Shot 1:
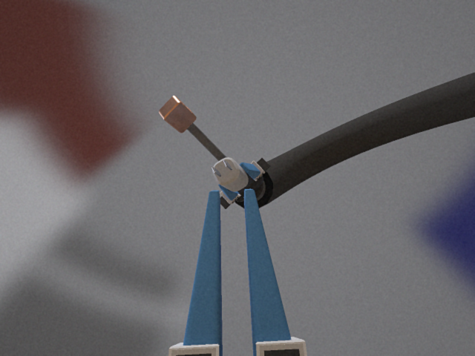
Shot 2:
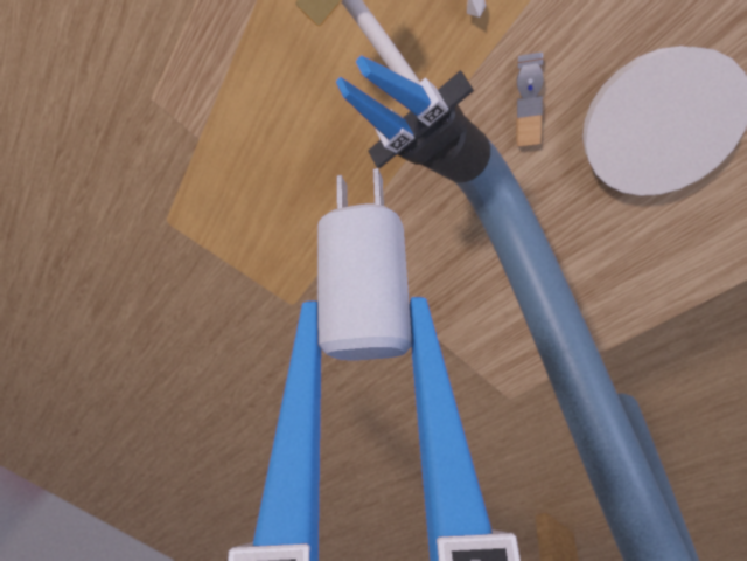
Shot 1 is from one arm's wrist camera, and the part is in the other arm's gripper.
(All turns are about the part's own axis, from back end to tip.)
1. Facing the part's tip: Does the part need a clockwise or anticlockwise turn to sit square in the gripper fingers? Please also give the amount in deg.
anticlockwise, 15°

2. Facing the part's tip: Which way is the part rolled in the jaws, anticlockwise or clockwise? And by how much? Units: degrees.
clockwise, 15°

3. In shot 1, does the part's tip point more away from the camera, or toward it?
toward
